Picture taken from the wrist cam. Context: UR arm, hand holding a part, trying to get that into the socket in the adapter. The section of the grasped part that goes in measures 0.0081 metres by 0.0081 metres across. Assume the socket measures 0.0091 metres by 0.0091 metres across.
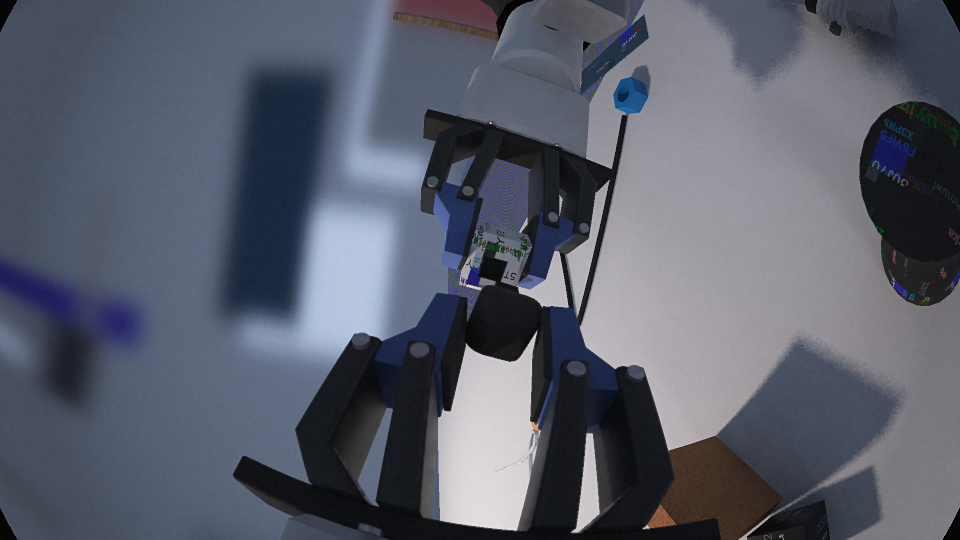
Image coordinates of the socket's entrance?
(492, 269)
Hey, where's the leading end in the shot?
(503, 292)
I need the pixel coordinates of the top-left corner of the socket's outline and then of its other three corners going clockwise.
(485, 256), (507, 262), (500, 281), (478, 276)
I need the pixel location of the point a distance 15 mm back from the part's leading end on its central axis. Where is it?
(502, 321)
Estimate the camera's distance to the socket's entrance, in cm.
13.3 cm
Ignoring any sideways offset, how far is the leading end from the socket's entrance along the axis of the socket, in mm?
19.5 mm
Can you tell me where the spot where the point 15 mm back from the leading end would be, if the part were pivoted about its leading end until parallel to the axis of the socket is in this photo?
(505, 315)
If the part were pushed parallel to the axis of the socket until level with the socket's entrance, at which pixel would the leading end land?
(500, 268)
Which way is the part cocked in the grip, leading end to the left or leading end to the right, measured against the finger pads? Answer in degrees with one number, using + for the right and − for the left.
-4
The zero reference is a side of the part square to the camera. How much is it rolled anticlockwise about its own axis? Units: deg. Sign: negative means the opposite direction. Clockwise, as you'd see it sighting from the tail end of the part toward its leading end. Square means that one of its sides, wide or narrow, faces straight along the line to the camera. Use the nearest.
-19
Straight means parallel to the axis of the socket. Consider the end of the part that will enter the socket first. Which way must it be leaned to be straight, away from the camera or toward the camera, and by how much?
Away from the camera, 9°
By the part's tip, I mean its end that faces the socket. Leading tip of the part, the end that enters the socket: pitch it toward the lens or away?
Away
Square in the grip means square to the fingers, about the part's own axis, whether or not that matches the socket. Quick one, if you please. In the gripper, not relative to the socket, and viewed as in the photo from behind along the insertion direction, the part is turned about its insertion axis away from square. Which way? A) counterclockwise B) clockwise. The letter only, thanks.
B
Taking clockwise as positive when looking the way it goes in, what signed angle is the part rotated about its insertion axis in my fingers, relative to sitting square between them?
16°
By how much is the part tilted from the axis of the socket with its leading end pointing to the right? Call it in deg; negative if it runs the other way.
4
